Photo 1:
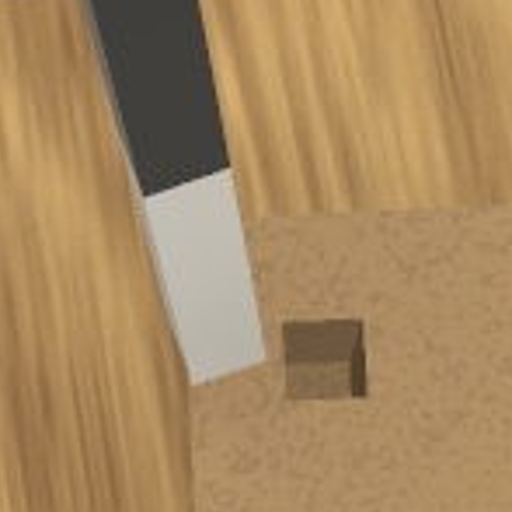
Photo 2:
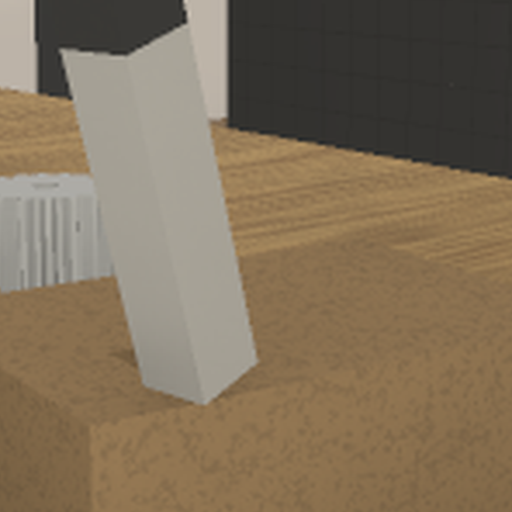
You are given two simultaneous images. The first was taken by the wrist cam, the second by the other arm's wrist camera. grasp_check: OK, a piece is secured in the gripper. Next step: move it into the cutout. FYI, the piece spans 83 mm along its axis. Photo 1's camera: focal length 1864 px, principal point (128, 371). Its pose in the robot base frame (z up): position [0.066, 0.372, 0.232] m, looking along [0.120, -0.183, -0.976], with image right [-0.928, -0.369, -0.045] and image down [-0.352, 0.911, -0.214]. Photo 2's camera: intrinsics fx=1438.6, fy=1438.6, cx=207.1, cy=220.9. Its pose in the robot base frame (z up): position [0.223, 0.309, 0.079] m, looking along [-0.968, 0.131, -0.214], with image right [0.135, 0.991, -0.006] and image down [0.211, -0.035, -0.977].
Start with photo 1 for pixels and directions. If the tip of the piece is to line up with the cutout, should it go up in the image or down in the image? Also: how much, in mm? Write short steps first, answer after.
Tip at (217, 340), cutout at (324, 359)
Gap along the axis ≈ 1.7 mm
Pushed straight in, it lands at (217, 344)
Its miss has a component of 16.3 px up in the image
Scale that way ≈ 8.87 px/mm
Offset = 16.3 / 8.87 = 1.8 mm
So: 1.8 mm down
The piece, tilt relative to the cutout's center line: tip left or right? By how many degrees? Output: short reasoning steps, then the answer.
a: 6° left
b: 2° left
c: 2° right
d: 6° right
Tip at (217, 340)
50 mm back along its center line: (152, 60)
If it were straight, that would be at (218, 202)
The difference has a component of 64.9 px left
At about 11.73 px/mm, that's 64.9 / 11.73 = 5.5 mm
Its top leans asin(5.5 / 50) = 6° that way, so its tip points right
So: d
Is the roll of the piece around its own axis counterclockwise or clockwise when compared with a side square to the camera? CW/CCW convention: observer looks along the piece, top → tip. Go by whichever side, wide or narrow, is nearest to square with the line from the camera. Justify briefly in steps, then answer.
Across its tip, its midline runs from (181, 353) to (254, 328)
Square to the camera, that would run from (180, 349) to (255, 332)
So it's rolled about 7° counterclockwise
So: counterclockwise
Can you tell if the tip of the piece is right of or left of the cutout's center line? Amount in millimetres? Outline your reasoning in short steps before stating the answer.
Tip at (217, 340), cutout at (324, 359)
Gap along the axis ≈ 1.7 mm
Pushed straight in, it lands at (217, 344)
Its miss has a component of 106.8 px left
Scale that way ≈ 9.06 px/mm
Offset = 106.8 / 9.06 = 11.8 mm
So: 11.8 mm left
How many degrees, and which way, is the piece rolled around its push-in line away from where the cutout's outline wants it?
17° counterclockwise.
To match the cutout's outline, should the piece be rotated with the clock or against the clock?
with
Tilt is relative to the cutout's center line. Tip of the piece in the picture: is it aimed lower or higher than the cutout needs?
lower
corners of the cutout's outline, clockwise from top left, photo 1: (282, 322), (362, 318), (368, 397), (286, 401)
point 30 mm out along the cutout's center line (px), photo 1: (342, 289)
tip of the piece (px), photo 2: (200, 374)
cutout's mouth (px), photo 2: (163, 356)
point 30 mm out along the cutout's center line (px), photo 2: (159, 85)
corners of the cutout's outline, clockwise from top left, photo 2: (108, 352), (177, 340), (218, 360), (147, 374)
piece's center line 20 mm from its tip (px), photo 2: (161, 200)
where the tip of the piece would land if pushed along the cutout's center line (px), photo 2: (200, 389)
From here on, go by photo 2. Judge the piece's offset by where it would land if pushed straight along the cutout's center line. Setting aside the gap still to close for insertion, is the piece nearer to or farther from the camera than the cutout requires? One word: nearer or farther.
nearer
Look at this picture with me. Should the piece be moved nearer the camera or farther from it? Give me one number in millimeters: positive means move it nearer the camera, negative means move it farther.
-11.3 mm
